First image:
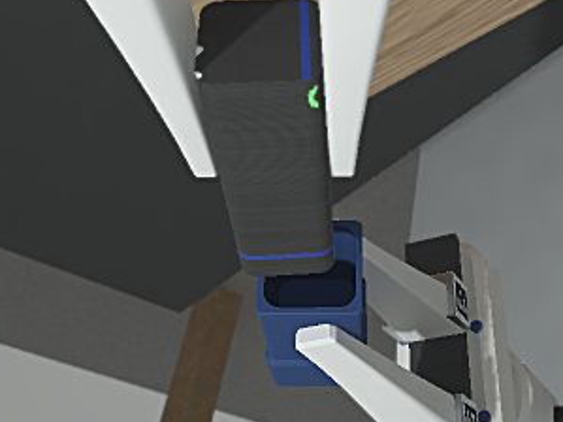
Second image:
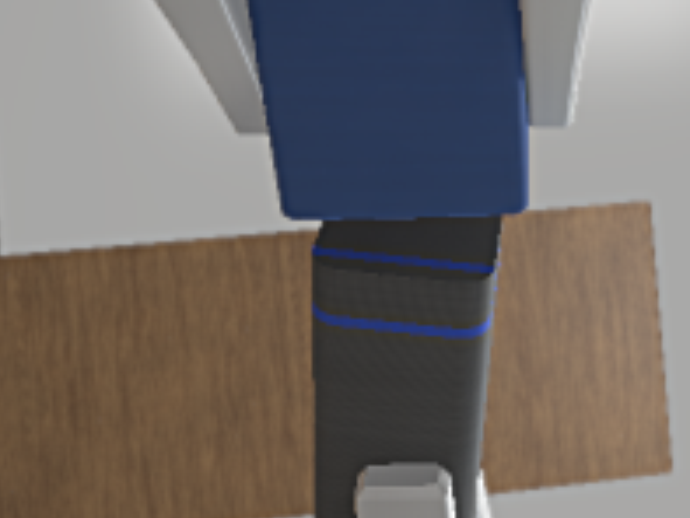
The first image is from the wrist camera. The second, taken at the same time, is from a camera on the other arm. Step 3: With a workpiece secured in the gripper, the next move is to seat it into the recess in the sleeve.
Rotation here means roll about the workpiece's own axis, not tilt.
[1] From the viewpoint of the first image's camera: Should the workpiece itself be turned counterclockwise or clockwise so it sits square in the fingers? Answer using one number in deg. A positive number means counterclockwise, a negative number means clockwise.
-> -3
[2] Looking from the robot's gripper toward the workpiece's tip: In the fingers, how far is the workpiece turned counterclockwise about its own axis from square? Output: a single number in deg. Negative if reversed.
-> +3
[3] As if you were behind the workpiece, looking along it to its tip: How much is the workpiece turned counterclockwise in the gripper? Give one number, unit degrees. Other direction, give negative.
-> +3
